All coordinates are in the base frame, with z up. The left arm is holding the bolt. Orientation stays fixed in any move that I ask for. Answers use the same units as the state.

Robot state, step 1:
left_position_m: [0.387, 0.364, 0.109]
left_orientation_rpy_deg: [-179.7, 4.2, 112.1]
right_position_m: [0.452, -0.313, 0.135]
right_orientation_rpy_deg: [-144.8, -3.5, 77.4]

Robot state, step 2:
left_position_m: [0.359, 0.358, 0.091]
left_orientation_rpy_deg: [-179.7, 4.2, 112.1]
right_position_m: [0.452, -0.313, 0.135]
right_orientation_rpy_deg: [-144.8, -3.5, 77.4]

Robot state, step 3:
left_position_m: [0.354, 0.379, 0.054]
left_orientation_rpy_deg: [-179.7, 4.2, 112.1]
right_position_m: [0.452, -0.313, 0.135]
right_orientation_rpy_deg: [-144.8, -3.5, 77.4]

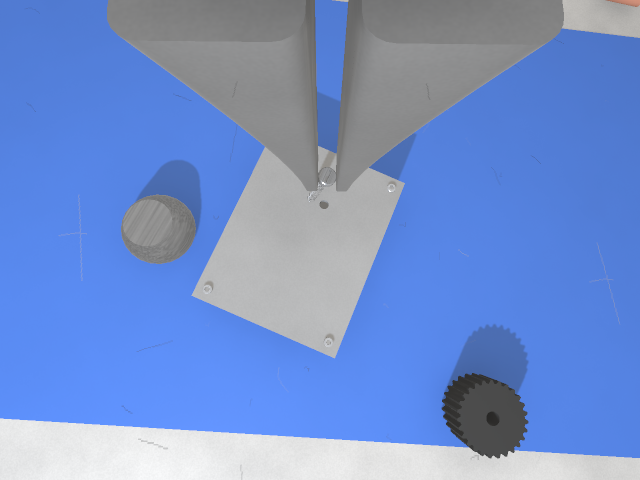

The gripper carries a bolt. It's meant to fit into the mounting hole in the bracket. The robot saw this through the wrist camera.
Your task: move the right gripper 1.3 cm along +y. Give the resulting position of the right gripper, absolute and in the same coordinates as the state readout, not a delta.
[0.452, -0.300, 0.135]

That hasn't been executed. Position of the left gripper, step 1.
[0.387, 0.364, 0.109]
